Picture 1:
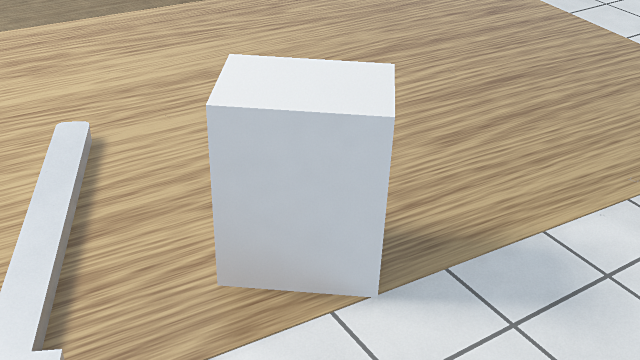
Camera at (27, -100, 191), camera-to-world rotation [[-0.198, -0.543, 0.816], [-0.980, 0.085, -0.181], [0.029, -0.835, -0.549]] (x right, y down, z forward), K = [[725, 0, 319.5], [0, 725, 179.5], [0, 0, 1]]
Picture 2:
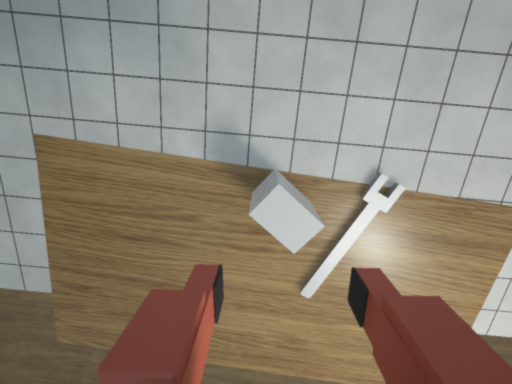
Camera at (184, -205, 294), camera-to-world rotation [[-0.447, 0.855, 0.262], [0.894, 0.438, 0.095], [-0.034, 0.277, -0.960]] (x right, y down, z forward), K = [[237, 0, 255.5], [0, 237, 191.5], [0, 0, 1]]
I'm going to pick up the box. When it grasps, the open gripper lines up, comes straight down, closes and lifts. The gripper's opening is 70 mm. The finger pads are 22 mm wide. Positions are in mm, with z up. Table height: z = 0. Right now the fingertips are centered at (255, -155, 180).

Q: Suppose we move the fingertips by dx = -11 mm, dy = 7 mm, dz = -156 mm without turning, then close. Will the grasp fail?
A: Yes

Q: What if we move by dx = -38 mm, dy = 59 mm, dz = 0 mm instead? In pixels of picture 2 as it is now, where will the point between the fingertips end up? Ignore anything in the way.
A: (416, 272)

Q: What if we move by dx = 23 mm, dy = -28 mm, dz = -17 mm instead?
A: (228, 274)

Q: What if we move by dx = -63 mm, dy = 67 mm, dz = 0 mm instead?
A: (459, 242)

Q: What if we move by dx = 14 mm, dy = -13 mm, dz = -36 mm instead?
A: (256, 257)
